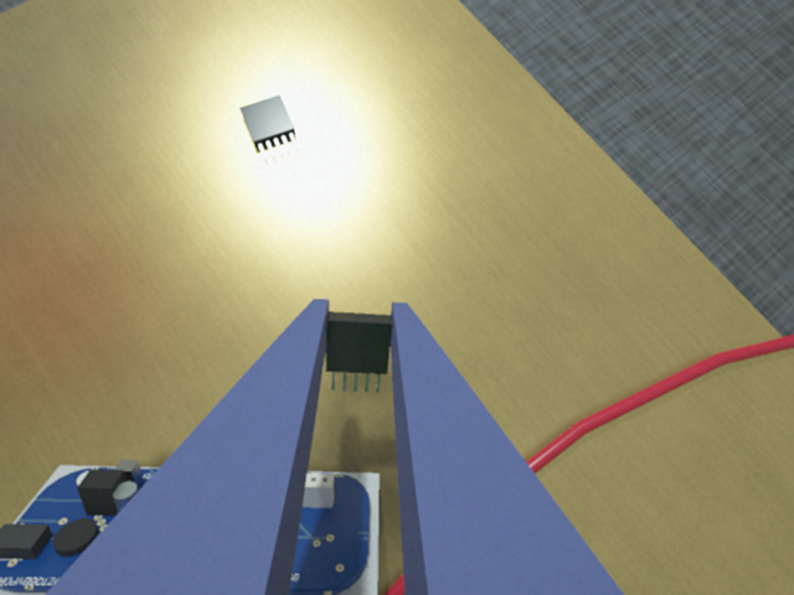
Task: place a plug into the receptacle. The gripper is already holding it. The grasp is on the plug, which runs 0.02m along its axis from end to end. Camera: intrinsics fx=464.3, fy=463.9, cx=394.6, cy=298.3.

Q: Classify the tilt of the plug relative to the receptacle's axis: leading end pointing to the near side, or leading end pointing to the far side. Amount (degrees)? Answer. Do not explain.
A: far side, 2°
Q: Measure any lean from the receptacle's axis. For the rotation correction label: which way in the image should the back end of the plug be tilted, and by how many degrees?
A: Left, 2°
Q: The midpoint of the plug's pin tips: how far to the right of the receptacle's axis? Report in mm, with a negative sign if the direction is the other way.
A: 12.3
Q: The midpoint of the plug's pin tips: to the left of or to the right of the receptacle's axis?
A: right
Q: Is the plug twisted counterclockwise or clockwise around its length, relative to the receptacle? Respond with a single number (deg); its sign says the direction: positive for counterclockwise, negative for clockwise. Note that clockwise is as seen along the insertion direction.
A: 1
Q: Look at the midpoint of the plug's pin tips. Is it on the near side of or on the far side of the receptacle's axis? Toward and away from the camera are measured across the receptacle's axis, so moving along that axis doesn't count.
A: far side
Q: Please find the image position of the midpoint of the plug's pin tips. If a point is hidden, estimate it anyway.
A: [355, 390]
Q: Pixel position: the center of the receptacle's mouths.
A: [302, 478]
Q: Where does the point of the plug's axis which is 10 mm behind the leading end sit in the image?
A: [357, 354]
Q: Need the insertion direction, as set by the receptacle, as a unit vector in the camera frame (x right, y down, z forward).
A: [-0.06, 0.89, 0.45]
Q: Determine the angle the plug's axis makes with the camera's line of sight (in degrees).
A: 51°
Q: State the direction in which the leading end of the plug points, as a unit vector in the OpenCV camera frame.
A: [-0.09, 0.88, 0.46]
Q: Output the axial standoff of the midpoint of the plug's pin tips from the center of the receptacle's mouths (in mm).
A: 20.0 mm
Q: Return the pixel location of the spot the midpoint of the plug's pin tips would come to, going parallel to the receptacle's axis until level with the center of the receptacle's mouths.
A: [353, 455]
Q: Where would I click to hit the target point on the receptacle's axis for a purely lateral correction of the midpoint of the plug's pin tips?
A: [299, 411]
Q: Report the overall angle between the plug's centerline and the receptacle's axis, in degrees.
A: 2°
